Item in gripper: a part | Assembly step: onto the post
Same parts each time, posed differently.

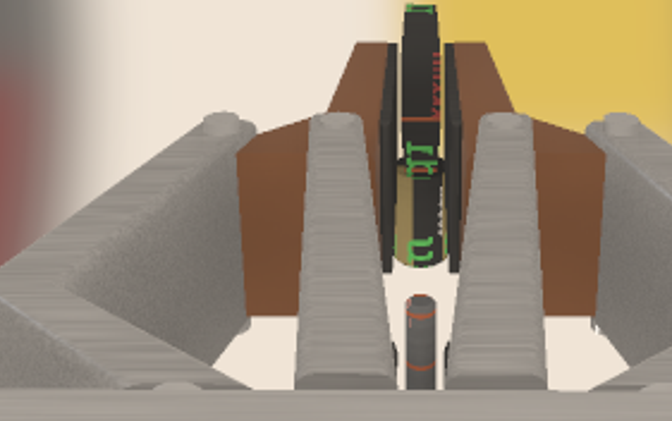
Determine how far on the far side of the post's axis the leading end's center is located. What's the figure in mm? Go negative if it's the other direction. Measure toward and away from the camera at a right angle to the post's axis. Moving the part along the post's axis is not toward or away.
0.0
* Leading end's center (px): [420, 254]
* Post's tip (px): [420, 299]

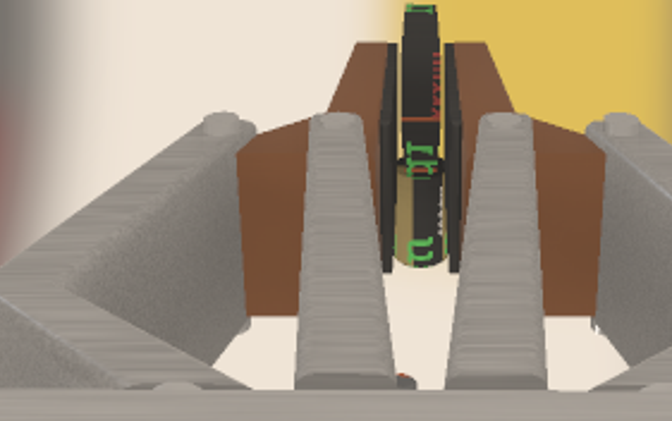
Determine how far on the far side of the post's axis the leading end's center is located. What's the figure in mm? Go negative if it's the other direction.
2.6
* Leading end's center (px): [420, 254]
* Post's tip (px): [402, 380]

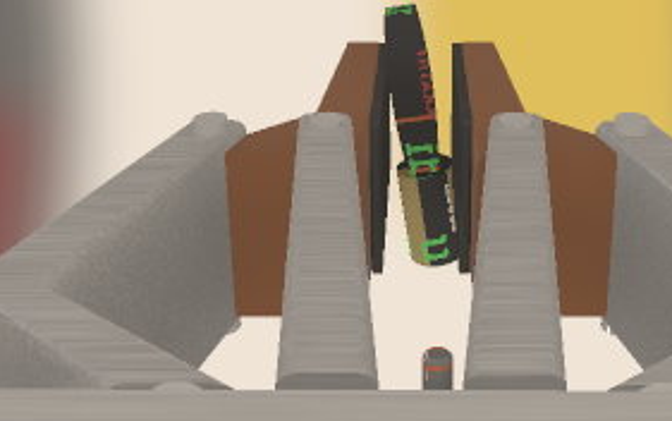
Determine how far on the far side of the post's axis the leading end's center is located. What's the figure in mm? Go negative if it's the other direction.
-2.3
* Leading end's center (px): [437, 252]
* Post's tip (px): [437, 352]

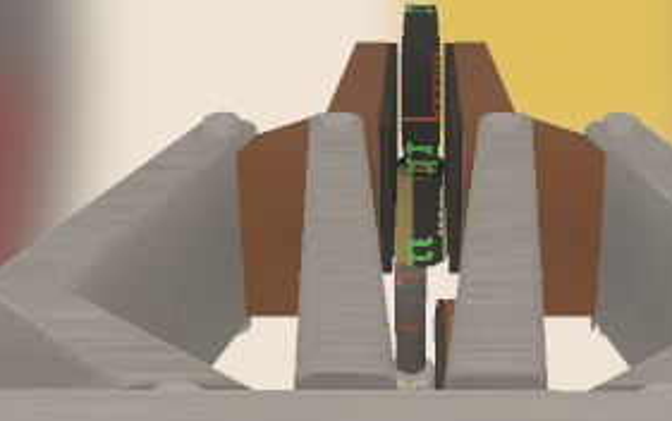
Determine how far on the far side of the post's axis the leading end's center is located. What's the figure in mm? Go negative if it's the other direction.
-0.7
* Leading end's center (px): [420, 254]
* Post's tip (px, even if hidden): [410, 259]

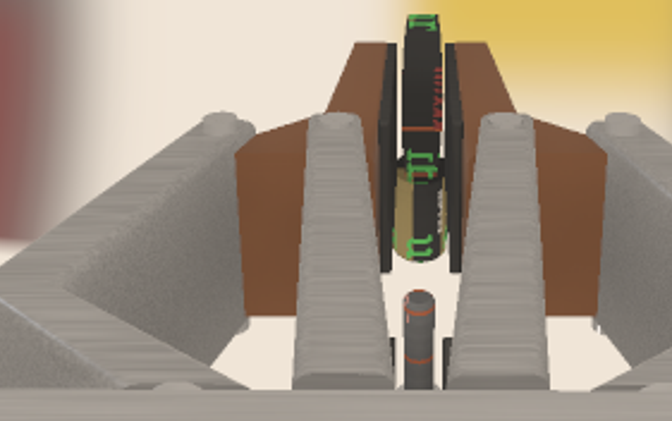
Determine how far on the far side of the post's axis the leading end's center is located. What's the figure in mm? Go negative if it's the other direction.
5.3
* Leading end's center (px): [419, 245]
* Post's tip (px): [419, 296]

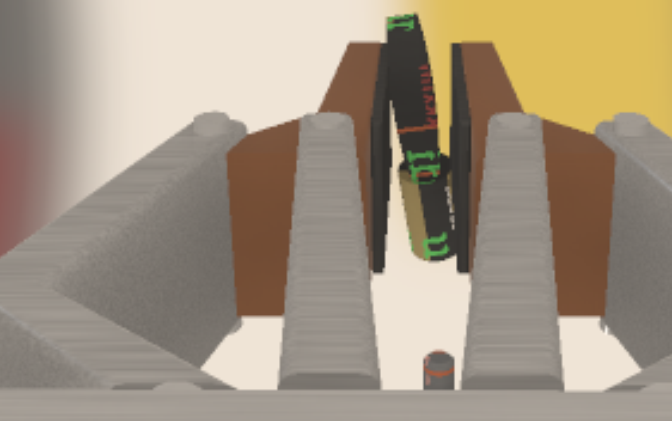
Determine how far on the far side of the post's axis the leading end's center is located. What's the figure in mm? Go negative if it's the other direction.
5.9
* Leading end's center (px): [437, 244]
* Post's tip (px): [439, 356]
